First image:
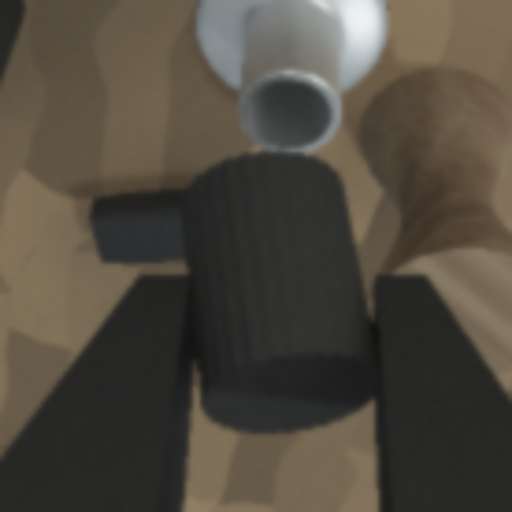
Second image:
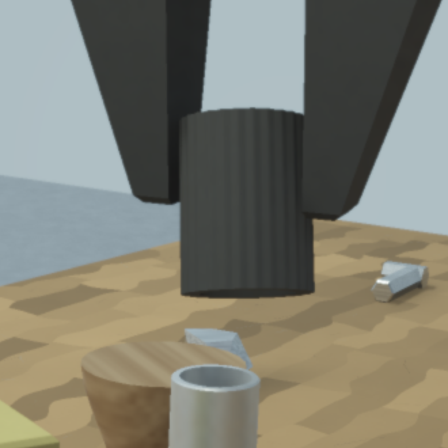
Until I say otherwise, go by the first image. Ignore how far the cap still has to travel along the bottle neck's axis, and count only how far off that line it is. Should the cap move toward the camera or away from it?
toward
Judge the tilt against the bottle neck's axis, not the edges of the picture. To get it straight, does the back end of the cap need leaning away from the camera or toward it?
Toward the camera
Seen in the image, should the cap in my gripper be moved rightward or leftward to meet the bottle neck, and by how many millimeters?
Rightward, 2.9 mm
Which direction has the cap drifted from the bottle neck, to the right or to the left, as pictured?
It has drifted to the left.
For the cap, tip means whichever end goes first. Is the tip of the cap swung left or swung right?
It's swung left.
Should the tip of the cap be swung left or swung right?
It should be swung right.
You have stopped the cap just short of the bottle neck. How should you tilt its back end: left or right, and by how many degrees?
Left, 9°
